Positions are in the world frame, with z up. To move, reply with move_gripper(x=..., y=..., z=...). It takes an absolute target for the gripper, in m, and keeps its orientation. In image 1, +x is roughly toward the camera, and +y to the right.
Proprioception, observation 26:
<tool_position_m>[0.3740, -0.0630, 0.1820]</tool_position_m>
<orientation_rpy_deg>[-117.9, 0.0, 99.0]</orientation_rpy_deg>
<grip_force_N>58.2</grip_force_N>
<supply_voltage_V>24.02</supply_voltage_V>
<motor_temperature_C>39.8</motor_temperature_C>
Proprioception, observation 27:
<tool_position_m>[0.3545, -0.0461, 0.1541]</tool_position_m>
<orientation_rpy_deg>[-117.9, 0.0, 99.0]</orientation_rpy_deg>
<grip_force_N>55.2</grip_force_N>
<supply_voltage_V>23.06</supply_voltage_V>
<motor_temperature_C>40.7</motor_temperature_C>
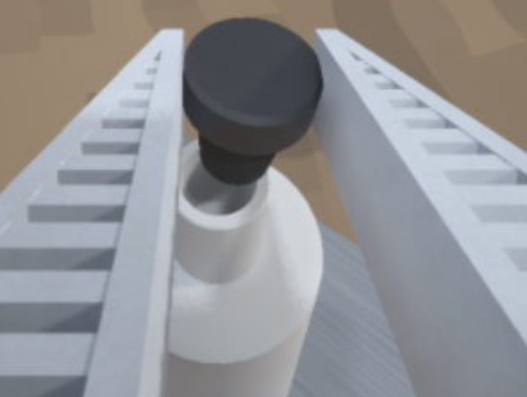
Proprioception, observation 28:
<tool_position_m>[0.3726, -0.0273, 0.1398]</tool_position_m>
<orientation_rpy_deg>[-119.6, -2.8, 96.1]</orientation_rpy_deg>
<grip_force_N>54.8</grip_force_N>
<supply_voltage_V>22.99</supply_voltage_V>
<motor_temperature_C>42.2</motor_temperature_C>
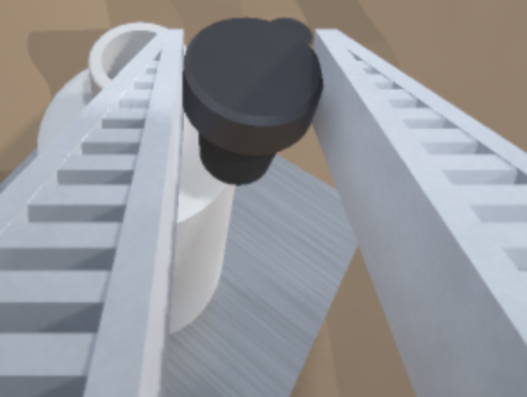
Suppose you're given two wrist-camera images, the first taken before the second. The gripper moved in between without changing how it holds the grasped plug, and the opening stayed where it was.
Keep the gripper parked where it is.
move_gripper(x=0.3726, y=-0.0273, z=0.1398)

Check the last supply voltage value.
22.99 V

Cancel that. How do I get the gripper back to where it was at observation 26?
move_gripper(x=0.3740, y=-0.0630, z=0.1820)
